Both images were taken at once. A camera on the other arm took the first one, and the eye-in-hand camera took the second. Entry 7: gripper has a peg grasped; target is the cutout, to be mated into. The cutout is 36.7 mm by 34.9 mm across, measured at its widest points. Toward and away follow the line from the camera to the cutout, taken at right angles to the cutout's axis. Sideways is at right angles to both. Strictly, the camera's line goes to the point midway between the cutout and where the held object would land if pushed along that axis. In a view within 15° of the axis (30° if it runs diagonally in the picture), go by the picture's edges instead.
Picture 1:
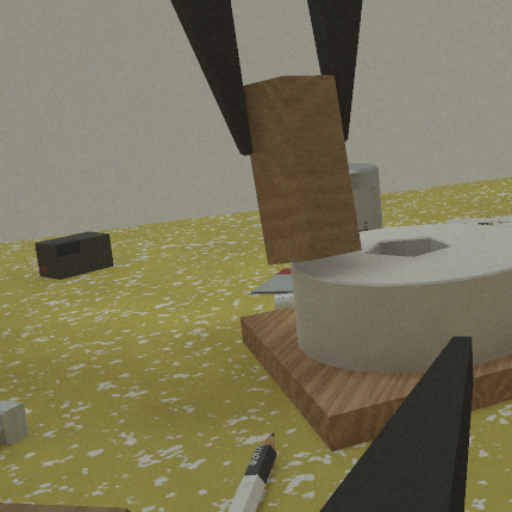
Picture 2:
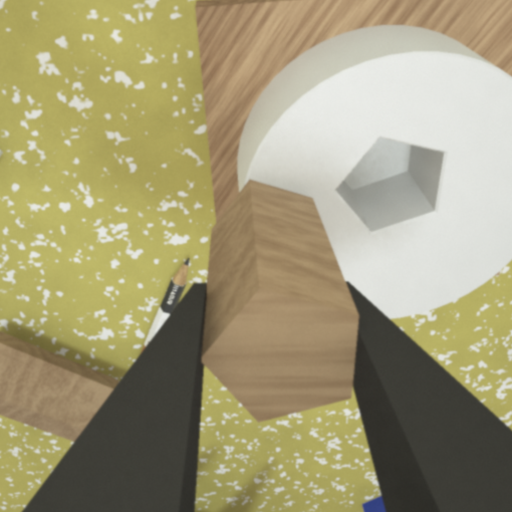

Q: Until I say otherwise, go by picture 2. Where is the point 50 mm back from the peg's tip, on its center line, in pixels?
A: [278, 312]
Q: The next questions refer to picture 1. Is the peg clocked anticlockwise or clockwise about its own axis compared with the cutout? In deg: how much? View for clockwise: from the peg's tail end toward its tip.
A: clockwise, 3°
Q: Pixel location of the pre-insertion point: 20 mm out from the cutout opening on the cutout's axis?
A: [405, 200]
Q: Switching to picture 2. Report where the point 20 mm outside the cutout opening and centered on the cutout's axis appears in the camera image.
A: [413, 220]
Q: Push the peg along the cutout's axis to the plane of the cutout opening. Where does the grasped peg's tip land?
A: [265, 221]
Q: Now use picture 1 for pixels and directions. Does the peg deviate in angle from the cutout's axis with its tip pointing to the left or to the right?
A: right
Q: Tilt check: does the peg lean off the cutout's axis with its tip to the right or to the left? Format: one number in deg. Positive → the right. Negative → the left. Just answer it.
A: +5
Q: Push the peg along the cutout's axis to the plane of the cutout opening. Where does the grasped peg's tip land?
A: [317, 267]
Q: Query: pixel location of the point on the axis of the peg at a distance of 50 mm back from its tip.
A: [296, 129]
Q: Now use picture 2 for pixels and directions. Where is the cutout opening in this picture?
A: [393, 187]
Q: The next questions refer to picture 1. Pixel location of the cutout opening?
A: [408, 246]
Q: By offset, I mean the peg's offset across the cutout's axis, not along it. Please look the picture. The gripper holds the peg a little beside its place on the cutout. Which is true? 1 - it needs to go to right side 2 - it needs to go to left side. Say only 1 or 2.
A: 1
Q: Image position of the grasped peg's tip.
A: [316, 256]
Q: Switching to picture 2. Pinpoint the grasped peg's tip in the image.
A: [266, 228]
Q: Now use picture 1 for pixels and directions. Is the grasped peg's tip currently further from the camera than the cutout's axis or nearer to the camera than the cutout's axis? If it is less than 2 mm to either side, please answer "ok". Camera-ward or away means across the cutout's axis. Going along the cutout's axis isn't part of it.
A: nearer
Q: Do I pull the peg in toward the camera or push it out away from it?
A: Push it out away from the camera, 24.0 mm.
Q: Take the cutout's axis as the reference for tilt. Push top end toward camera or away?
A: toward
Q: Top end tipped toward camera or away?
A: away
